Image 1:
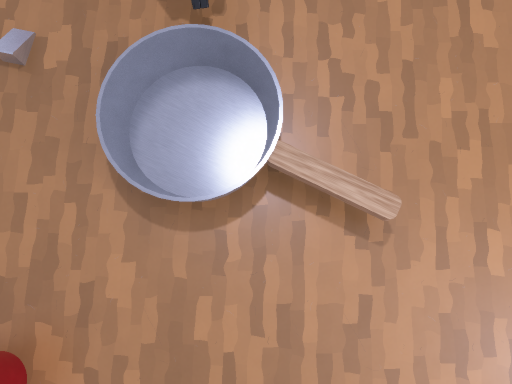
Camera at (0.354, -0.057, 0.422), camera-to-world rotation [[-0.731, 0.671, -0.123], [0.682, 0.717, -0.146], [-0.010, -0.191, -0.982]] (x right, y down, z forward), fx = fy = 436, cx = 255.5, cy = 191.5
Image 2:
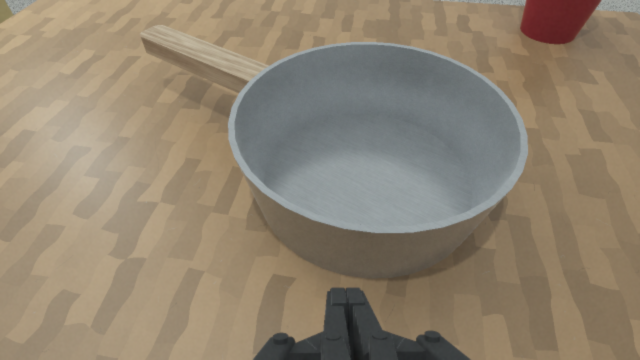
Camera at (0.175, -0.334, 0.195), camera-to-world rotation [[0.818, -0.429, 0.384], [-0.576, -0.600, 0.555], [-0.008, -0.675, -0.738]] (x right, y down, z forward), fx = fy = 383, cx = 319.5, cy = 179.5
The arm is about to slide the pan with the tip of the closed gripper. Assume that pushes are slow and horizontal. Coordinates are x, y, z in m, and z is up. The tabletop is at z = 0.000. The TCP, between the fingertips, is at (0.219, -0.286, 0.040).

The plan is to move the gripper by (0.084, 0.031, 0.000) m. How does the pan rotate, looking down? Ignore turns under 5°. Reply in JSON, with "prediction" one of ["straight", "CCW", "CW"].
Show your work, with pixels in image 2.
The push goes from (345, 318) to (432, 184).
In image 2, it goes mostly up.
The center of mass is at (359, 156). Projected to the push's height, it's at (361, 133).
The push's line passes right of the center of mass.
Pushing up, right of the center of mass, turns it counterclockwise.
Answer: {"prediction": "CCW"}

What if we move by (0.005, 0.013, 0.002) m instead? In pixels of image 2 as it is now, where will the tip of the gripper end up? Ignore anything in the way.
(336, 285)

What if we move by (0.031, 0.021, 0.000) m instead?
(369, 246)
